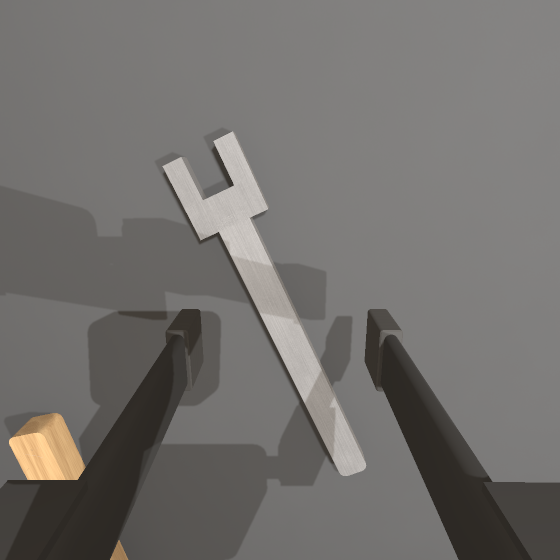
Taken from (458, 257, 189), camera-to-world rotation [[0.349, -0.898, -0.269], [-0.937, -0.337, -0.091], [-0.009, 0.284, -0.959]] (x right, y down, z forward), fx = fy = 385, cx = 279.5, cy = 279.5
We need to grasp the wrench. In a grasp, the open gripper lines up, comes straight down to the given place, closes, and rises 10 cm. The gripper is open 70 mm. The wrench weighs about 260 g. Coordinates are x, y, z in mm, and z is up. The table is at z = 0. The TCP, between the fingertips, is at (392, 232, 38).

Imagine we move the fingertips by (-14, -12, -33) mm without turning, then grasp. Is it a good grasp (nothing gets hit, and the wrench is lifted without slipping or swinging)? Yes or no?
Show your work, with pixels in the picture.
Open fingertips: (228, 339) and (362, 339)
Their height above the table: 5 mm
Way in: clear.
The fingers overlap it by 5 mm from their tips.
Width at the pads: 27 mm
Once gripped, the pads press on it head-on.
Weight: about 260 g
Center of mass: (278, 313), 16 mm horizontally from the middle of where it's gripped
The pads can hold that.
Answer: Yes

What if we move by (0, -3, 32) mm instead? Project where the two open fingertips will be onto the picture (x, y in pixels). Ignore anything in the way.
(191, 377) and (392, 378)

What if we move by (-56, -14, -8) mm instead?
(199, 435) and (342, 436)

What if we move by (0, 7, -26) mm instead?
(200, 309) and (342, 309)
